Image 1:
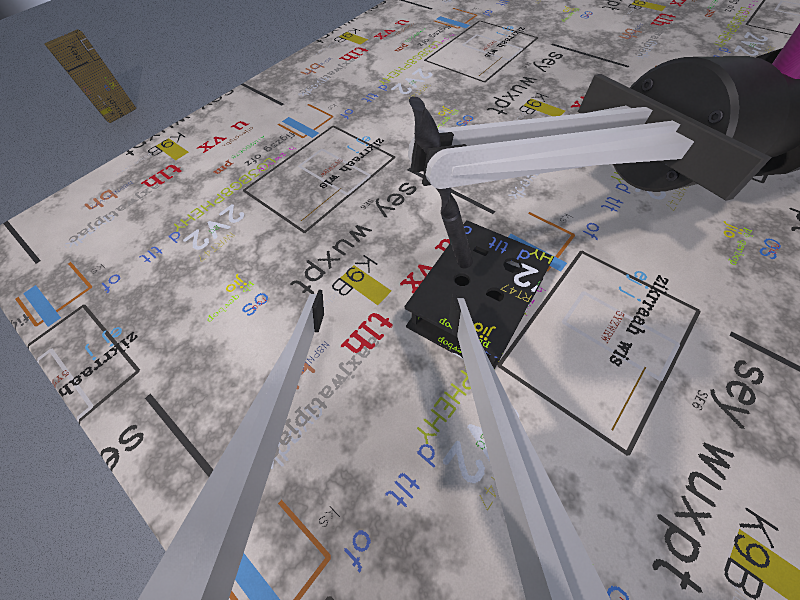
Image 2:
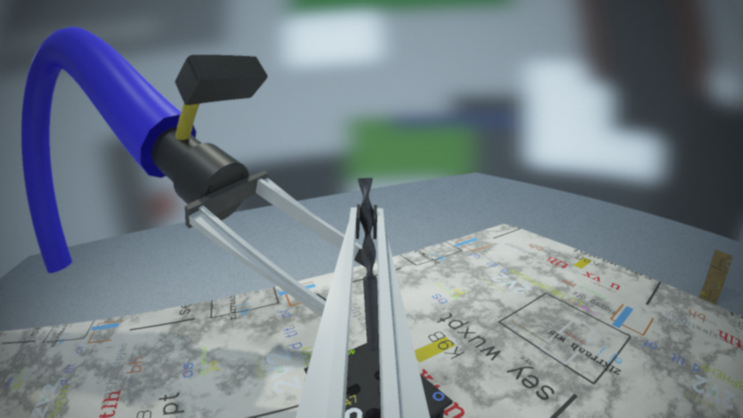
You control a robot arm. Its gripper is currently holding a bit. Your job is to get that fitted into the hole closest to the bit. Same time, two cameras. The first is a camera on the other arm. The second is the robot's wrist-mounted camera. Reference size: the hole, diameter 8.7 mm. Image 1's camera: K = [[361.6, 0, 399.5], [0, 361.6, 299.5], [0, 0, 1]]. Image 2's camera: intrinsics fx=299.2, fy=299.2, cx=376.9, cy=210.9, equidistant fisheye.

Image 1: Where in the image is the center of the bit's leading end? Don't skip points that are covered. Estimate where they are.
(465, 262)
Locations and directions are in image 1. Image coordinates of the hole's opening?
(462, 279)
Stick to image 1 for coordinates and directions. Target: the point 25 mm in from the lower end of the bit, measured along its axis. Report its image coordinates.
(457, 235)
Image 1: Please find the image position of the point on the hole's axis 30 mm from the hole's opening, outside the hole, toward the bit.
(467, 245)
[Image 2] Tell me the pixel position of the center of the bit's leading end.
(373, 347)
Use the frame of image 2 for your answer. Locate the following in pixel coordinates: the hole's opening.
(382, 374)
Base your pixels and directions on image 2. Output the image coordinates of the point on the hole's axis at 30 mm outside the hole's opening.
(379, 338)
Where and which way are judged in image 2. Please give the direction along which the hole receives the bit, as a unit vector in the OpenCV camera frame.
[0.06, 0.96, 0.29]
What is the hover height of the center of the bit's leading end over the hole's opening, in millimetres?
21
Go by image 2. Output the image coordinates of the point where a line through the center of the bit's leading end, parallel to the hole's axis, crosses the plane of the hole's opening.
(376, 372)
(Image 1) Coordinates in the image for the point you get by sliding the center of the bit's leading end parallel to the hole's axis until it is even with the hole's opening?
(461, 285)
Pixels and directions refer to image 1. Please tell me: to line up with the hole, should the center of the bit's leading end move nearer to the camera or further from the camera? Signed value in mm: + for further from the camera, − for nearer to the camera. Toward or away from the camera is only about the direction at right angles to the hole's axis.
4
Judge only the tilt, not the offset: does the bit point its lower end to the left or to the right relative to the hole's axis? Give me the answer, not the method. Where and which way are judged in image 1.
right
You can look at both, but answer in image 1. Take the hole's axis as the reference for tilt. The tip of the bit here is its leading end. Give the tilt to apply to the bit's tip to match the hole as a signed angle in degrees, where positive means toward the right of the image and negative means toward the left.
-13°
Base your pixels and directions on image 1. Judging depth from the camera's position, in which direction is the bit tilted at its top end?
Toward the camera's position
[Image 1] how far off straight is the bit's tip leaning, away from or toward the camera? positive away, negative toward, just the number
+9°
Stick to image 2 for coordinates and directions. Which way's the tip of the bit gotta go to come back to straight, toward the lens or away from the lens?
Away
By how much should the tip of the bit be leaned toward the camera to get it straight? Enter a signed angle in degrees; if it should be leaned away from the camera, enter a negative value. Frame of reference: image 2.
-15°
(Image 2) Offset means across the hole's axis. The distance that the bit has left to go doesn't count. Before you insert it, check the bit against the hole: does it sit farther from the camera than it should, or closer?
Farther
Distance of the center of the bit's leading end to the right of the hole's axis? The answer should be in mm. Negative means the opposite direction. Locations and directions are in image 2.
-3
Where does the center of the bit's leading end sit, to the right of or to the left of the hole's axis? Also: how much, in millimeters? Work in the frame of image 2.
3 mm left
